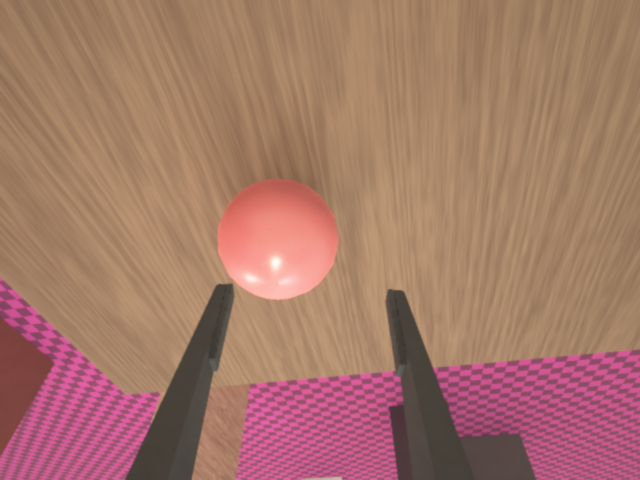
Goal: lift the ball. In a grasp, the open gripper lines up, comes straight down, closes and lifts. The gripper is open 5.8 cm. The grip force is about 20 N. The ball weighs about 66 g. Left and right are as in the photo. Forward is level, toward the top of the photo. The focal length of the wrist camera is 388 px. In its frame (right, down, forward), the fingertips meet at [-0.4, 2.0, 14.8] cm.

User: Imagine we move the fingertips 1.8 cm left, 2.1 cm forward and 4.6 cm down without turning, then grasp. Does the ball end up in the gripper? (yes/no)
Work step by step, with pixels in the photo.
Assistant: Open fingertips: [203, 176] and [336, 182]
Their height above the table: 3.2 cm
Way in: clear.
Between the pads: nothing. They close 0.3 cm to the side of it.
Answer: no

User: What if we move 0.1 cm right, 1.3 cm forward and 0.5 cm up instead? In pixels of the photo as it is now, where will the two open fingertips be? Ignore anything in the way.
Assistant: [227, 274] and [394, 280]

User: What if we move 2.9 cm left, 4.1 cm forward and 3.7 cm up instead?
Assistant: [60, 291] and [303, 299]

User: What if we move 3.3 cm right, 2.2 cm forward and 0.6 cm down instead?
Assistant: [320, 237] and [483, 243]

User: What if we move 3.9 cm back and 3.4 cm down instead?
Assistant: [257, 289] and [369, 293]
